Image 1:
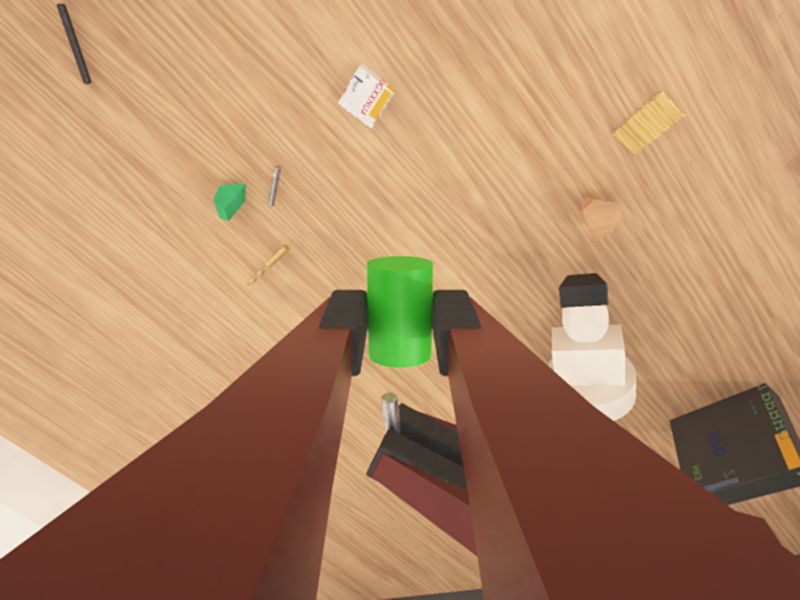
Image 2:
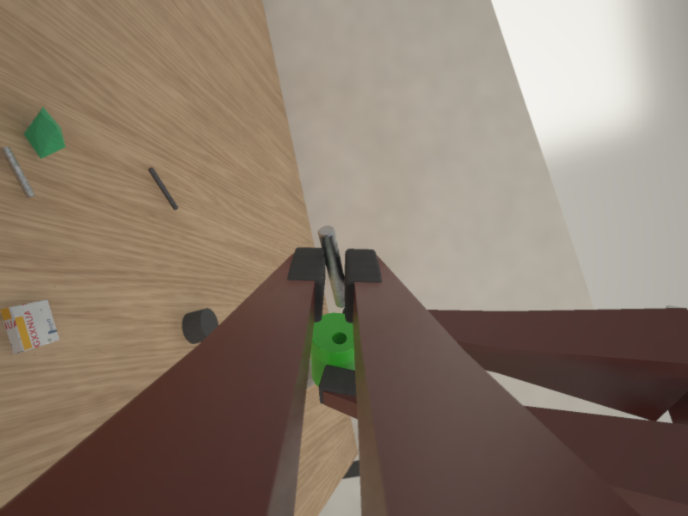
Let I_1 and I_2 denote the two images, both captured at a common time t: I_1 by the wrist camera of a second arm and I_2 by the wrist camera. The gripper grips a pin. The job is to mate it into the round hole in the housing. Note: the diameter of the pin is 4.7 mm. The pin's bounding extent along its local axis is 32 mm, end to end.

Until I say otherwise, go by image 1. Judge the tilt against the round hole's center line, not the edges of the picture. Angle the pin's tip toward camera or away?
away
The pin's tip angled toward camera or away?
toward
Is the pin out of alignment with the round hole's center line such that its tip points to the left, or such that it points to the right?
left
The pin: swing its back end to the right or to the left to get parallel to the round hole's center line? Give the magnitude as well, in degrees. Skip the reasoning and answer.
left, 4.2 deg
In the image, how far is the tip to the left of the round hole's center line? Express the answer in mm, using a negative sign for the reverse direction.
5.2
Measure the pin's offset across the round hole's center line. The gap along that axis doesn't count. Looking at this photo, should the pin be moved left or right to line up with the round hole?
It should be moved right.
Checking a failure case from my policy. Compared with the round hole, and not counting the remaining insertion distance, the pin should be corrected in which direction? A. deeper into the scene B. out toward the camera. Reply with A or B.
B
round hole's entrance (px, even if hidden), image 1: [408, 357]
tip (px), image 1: [389, 396]
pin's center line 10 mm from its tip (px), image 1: [391, 425]
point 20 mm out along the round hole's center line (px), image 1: [407, 423]
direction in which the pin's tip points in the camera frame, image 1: [-0.07, -0.89, -0.44]
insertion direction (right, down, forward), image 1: [0.00, -0.96, -0.29]
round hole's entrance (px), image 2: [339, 338]
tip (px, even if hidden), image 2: [342, 302]
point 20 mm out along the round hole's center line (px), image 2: [341, 298]
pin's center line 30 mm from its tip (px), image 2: [326, 234]
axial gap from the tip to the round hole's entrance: 12.0 mm
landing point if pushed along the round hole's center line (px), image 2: [341, 325]
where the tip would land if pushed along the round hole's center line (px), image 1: [388, 356]
